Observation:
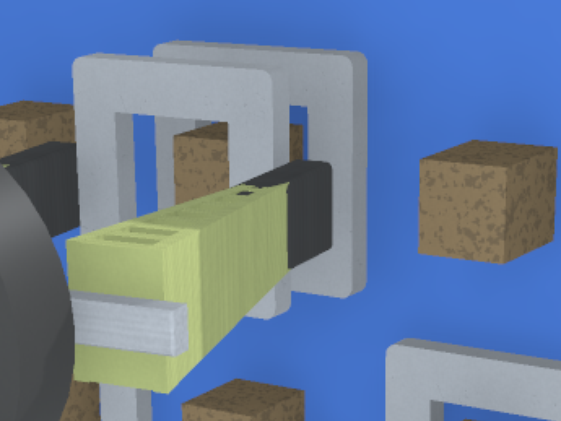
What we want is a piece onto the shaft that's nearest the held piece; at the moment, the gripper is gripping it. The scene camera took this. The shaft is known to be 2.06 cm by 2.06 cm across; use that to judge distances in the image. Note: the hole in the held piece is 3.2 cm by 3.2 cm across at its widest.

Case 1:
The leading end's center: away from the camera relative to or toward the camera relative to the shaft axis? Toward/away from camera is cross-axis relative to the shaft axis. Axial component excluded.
away
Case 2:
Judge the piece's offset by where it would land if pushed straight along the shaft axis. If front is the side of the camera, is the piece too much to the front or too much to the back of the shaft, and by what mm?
Too much to the back, 5 mm.
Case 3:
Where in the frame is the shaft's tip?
(210, 183)
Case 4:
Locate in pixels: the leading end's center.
(189, 181)
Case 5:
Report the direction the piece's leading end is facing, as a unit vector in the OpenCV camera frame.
[0.61, -0.34, 0.72]
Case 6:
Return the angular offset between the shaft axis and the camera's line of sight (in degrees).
37°
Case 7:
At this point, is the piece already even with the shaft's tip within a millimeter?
yes
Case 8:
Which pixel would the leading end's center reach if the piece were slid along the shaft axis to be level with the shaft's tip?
(190, 181)
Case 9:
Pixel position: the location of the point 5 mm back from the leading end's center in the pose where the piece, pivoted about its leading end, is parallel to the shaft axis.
(177, 185)
